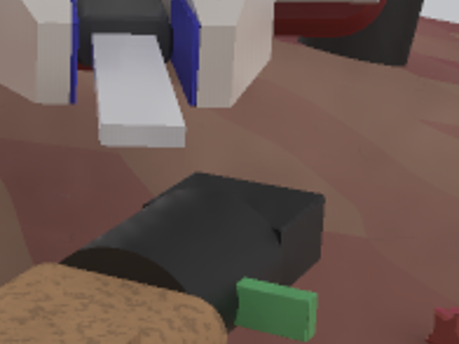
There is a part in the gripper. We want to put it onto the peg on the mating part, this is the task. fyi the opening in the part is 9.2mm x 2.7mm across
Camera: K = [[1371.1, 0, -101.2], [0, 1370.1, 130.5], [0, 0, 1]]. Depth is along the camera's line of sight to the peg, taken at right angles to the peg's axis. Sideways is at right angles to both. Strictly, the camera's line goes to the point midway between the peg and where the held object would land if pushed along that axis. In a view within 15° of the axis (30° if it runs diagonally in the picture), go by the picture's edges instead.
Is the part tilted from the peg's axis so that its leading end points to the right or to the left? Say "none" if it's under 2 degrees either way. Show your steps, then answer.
Leading end at (256, 215)
30 mm back along its center line: (119, 318)
If it were straight, that would be at (309, 340)
The difference has a component of 174.7 px to the left
At about 12.87 px/mm, that's 174.7 / 12.87 = 13.6 mm
Its tail end leans asin(13.6 / 30) = 27° that way, so its leading end points to the right
Final answer: right
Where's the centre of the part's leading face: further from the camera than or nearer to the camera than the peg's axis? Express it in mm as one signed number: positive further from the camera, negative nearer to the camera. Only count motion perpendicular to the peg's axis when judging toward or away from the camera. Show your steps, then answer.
Leading end at (256, 215), peg at (142, 135)
Gap along the axis ≈ 11.3 mm
Pushed straight on, it lands at (241, 180)
Its miss has a component of 71.9 px further from the camera
Scale that way ≈ 9.06 px/mm
Offset = 71.9 / 9.06 = 7.9 mm
Final answer: +7.9
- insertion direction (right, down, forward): [0.11, -0.26, 0.96]
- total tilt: 28 degrees
